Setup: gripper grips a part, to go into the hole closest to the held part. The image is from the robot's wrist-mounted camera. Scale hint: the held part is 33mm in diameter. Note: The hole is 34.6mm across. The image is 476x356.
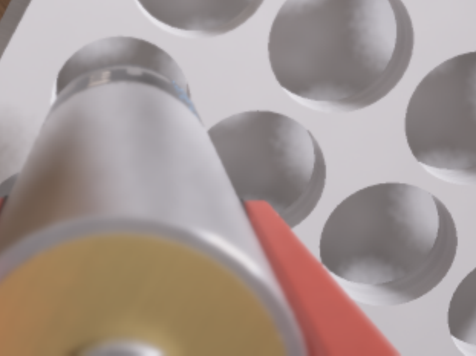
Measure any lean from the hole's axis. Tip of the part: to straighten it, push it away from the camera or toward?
Toward
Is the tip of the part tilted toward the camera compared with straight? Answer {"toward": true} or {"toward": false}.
{"toward": false}
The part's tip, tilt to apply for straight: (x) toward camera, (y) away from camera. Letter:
x
